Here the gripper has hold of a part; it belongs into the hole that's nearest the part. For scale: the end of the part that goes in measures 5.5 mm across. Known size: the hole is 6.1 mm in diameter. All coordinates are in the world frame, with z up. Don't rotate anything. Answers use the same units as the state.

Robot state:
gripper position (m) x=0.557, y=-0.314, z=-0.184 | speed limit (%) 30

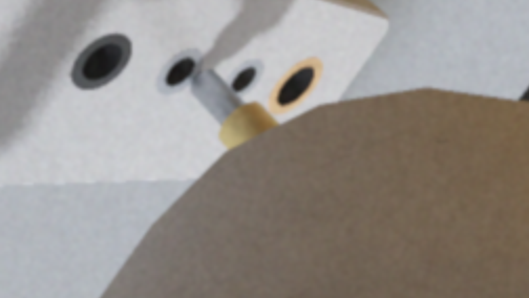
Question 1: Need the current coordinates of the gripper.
x=0.557, y=-0.314, z=-0.184
